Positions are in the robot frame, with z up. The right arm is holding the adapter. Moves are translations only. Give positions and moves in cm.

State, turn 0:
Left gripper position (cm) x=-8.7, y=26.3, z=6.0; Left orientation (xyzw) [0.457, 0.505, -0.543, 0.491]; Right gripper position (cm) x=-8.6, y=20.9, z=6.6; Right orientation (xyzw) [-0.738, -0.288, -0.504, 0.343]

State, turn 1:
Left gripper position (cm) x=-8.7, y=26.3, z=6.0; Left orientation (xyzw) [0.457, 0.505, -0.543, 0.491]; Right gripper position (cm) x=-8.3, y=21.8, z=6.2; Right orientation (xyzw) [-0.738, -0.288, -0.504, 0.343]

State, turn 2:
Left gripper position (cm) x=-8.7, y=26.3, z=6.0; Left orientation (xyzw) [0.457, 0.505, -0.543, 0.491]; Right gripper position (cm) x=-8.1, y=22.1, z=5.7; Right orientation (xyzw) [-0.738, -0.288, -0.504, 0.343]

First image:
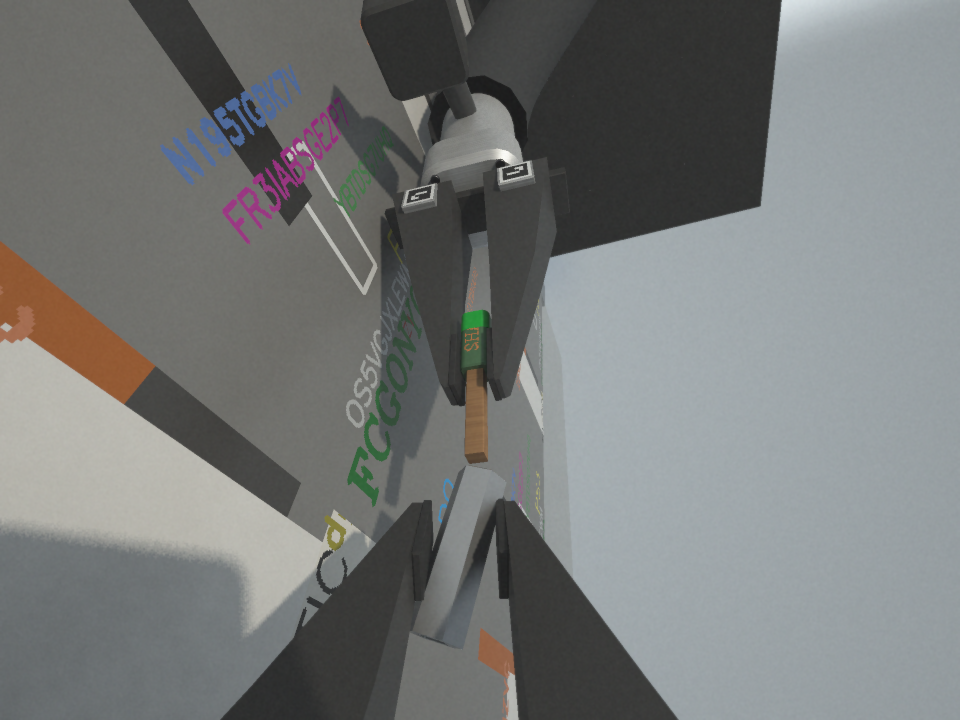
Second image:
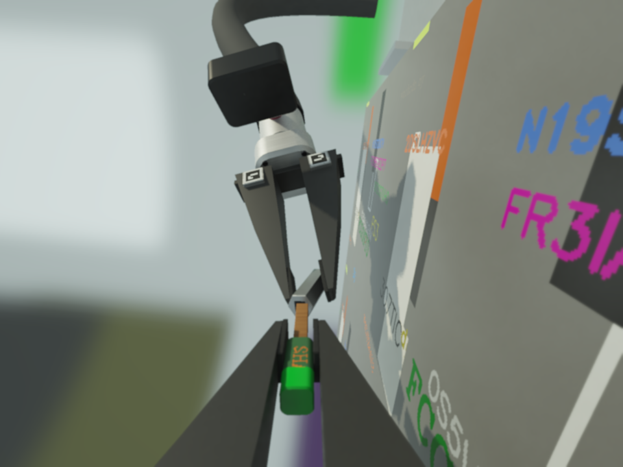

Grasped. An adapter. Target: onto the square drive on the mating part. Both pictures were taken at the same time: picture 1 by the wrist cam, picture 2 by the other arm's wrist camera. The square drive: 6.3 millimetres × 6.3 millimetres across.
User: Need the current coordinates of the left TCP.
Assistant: x=-8.7, y=26.3, z=6.0
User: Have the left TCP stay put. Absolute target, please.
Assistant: x=-8.7, y=26.3, z=6.0
